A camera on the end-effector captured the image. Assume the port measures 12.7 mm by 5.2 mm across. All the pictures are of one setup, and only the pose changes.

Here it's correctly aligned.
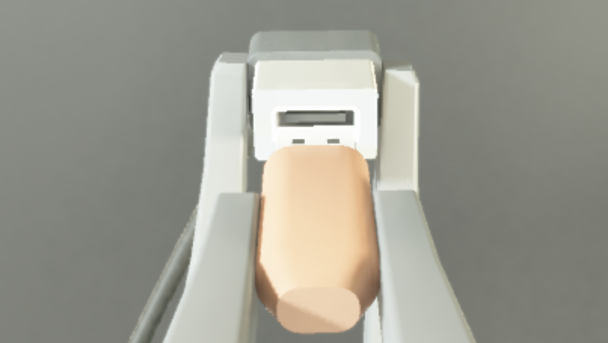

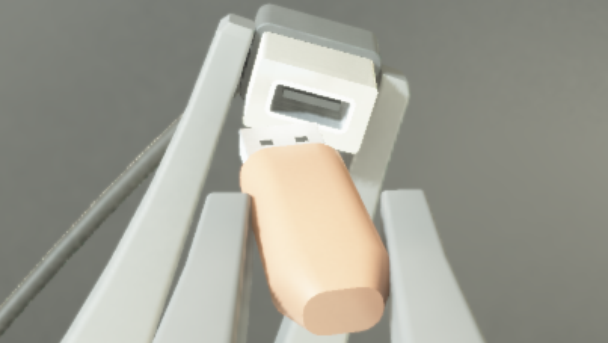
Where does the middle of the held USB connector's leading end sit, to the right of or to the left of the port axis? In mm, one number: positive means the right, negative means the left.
-5

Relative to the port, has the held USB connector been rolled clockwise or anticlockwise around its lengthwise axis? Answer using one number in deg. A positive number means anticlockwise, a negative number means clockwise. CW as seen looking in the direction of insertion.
17

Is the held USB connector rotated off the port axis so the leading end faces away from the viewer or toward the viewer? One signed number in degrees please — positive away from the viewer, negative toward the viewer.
-1

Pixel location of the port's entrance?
[310, 107]

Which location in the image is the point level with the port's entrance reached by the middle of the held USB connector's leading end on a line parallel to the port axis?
[280, 111]

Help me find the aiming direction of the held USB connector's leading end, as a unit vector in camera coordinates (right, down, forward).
[-0.21, -0.46, 0.86]

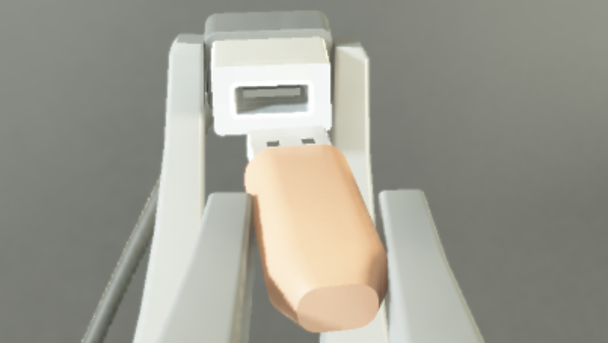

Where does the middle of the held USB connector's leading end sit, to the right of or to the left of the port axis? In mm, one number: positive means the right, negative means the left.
2

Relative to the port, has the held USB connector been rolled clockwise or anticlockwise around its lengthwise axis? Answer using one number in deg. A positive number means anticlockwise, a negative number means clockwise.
0

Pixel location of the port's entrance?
[272, 99]

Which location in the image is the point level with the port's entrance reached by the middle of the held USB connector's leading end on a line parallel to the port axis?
[282, 102]

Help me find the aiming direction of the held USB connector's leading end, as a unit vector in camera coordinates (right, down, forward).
[-0.17, -0.44, 0.88]

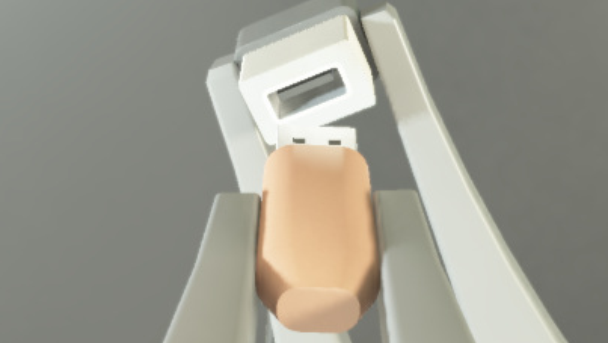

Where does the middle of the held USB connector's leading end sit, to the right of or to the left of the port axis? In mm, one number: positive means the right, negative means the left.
1

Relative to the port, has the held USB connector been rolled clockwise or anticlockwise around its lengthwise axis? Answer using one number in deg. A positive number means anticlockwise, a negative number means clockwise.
-26

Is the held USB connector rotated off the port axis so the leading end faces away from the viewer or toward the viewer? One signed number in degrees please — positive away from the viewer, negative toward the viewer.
0

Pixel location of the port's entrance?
[307, 93]

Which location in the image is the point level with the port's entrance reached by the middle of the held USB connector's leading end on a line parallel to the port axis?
[315, 109]

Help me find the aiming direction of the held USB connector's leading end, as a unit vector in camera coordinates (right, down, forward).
[-0.02, -0.45, 0.89]

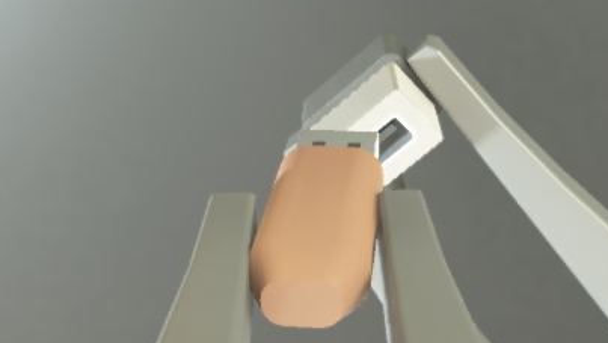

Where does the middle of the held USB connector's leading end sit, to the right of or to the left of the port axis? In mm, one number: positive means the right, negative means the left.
-6

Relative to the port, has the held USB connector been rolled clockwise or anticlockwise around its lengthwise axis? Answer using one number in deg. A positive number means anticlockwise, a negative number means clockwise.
-42

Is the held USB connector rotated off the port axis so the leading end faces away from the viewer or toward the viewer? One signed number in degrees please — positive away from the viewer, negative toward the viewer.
3

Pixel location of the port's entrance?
[376, 149]

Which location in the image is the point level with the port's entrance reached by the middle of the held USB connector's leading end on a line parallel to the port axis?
[338, 113]

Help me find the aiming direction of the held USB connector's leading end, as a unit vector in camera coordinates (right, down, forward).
[0.10, -0.42, 0.90]

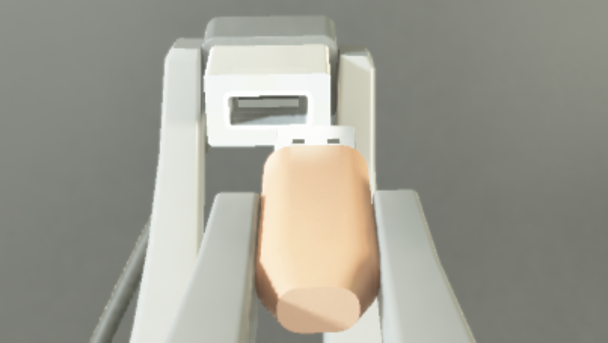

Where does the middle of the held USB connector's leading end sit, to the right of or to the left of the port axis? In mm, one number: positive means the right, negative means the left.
7

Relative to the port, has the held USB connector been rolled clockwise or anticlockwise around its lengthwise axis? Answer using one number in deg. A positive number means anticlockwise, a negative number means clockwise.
0

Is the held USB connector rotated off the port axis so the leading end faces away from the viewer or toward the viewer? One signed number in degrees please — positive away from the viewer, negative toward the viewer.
0

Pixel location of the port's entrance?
[268, 110]

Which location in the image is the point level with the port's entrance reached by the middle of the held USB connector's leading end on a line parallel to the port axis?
[315, 123]

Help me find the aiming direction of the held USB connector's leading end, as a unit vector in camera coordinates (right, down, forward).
[-0.02, -0.45, 0.89]
